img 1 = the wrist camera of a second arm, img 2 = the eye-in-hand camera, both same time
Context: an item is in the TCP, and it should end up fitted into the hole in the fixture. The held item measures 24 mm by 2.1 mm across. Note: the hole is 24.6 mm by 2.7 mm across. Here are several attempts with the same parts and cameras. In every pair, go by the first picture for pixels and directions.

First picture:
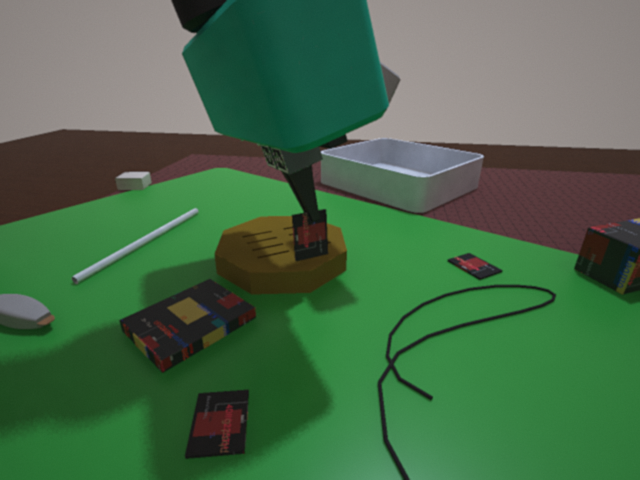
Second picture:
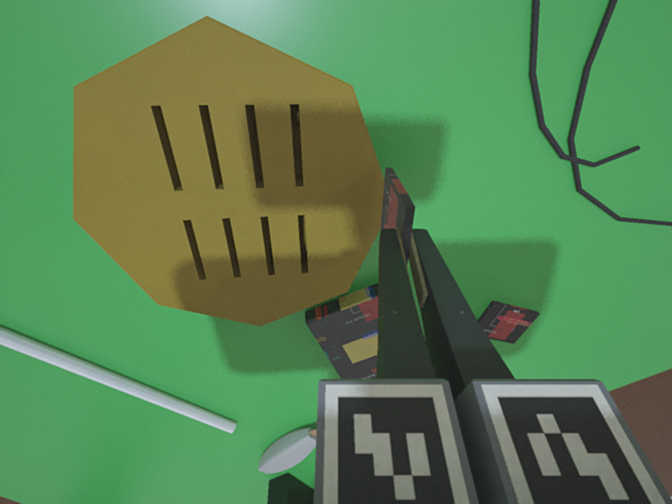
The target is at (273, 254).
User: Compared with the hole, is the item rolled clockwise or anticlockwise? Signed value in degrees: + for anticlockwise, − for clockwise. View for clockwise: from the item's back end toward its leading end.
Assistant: 0

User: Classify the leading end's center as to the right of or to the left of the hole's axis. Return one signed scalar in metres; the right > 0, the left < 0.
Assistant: 0.027

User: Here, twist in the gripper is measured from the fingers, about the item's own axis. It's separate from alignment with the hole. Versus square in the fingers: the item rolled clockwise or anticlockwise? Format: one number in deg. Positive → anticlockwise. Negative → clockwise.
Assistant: 0

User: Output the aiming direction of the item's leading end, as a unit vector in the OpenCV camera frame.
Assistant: [0.05, 0.94, 0.34]

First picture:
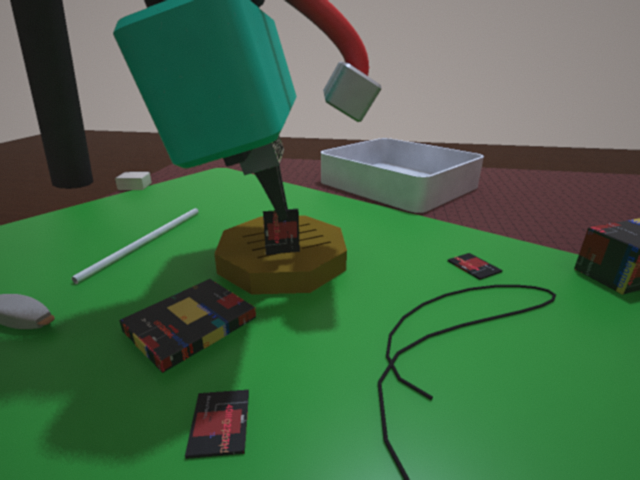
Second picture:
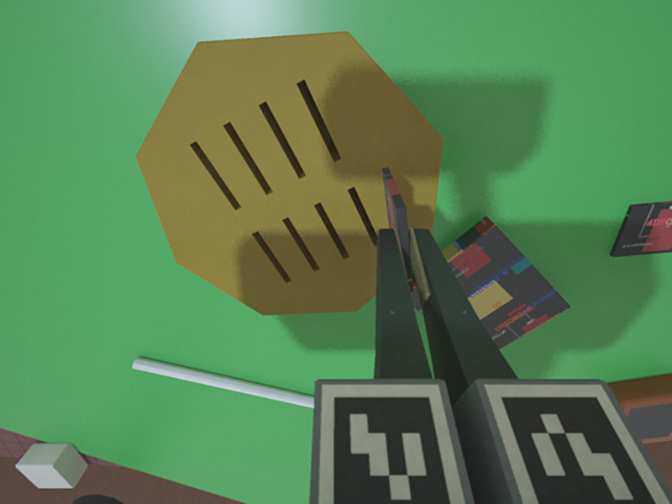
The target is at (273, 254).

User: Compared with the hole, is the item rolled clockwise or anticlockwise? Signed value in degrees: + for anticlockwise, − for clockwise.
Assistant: -14

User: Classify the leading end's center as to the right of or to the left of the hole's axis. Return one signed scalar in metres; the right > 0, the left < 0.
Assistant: 0.007

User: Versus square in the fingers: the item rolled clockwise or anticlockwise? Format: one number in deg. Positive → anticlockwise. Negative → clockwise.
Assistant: 12

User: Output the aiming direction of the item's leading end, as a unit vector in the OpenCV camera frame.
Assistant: [0.02, 0.91, 0.41]

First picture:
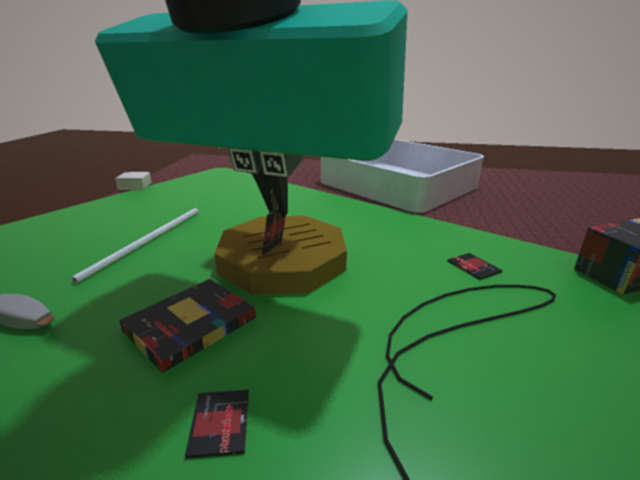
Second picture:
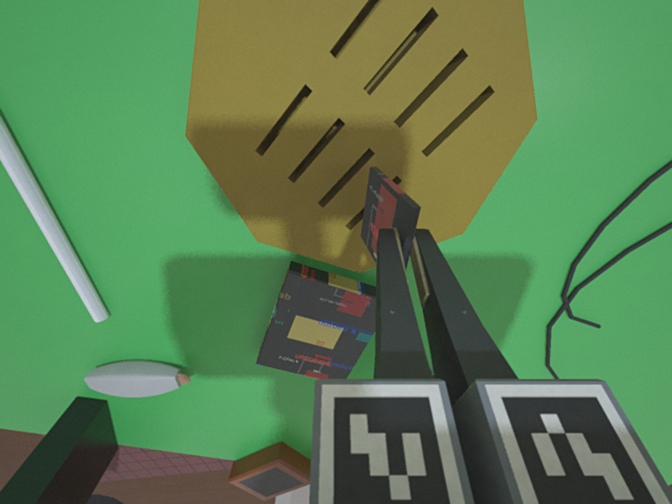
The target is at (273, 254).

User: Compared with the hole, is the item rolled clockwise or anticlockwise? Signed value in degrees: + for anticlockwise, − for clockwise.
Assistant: 38

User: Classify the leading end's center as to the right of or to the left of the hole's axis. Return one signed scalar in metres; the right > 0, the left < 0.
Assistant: -0.001

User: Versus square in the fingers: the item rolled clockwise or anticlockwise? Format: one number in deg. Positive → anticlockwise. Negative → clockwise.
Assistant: -5

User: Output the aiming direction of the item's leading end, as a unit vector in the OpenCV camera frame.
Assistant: [-0.17, 0.84, 0.51]

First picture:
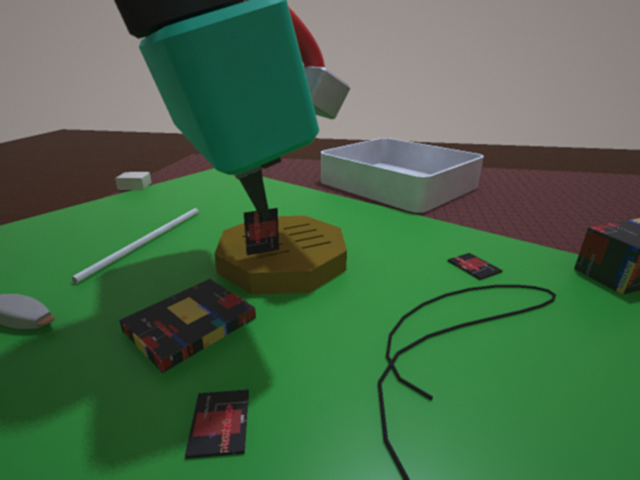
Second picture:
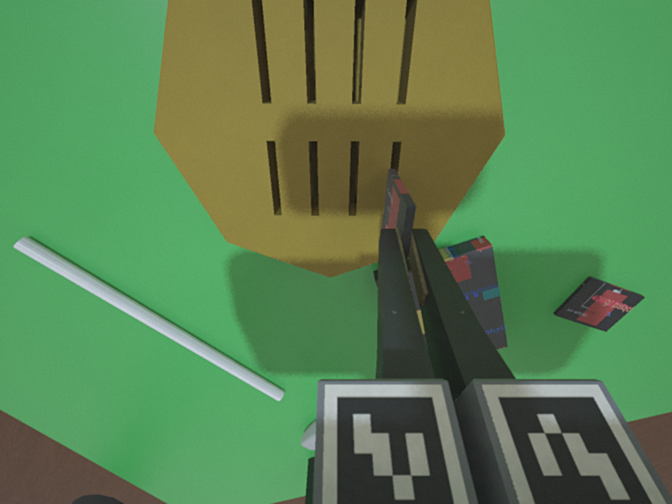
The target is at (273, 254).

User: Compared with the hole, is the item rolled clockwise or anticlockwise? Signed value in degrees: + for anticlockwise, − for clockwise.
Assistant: -1

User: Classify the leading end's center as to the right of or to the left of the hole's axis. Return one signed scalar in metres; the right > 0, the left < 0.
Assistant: -0.007

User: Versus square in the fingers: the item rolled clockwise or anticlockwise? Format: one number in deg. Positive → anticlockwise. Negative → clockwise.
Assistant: -1

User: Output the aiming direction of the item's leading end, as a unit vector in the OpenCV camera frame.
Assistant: [0.00, 0.91, 0.41]
